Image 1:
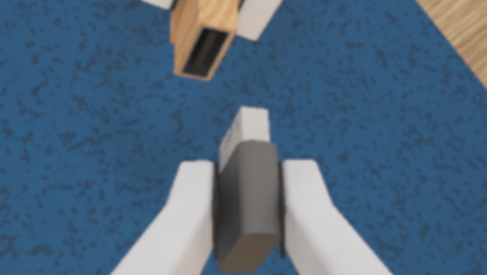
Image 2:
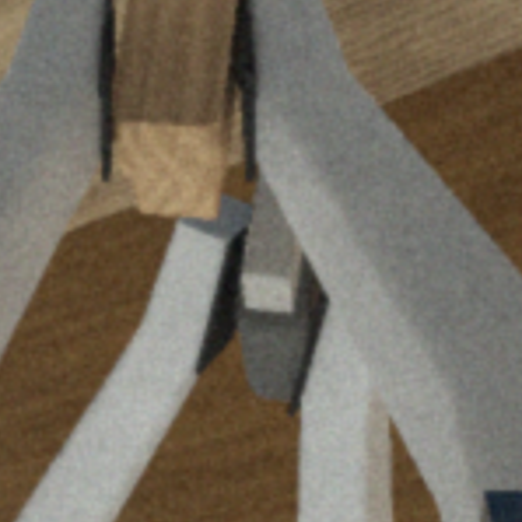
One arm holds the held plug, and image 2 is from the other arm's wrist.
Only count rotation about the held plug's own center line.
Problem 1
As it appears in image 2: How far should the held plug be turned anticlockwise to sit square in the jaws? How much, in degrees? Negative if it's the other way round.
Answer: -17
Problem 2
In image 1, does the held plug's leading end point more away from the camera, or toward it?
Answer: away
